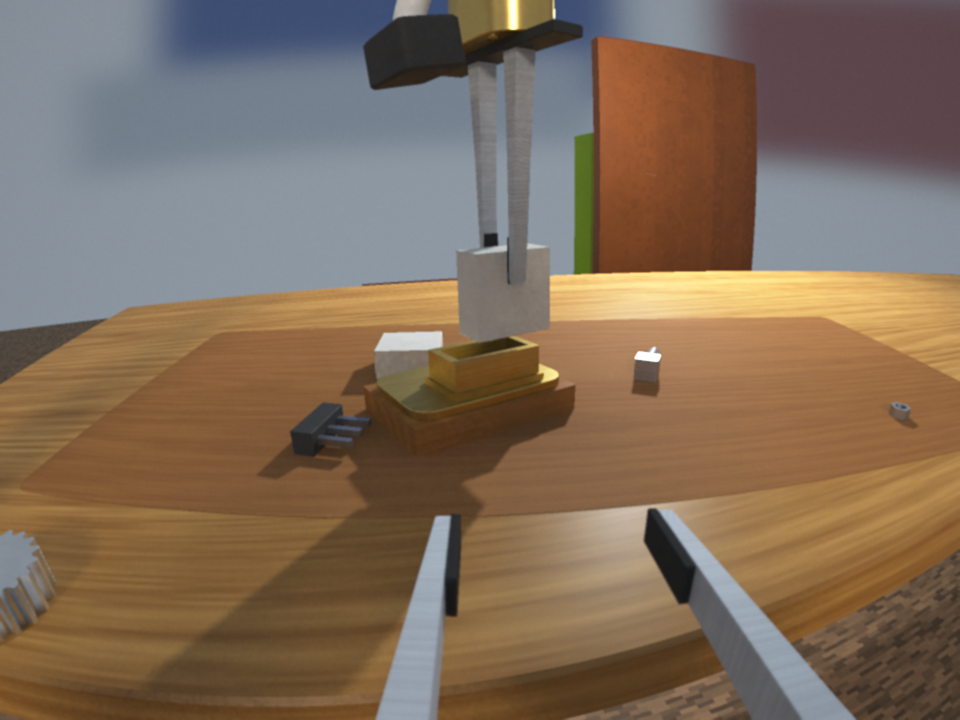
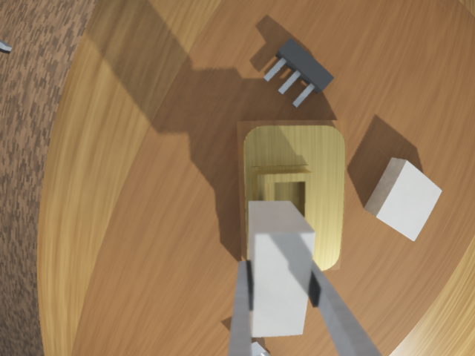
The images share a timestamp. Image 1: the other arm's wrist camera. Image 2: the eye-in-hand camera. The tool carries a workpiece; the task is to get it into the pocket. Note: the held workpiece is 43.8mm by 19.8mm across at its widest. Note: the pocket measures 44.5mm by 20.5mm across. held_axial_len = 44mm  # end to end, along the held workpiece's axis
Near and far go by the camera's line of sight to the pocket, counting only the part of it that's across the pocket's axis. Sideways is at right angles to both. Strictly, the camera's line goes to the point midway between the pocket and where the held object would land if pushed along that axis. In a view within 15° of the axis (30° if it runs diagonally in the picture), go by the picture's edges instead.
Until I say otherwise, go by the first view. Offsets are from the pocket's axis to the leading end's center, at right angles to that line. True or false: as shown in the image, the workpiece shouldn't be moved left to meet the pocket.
False
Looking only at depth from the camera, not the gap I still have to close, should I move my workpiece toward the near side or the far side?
Toward the far side.
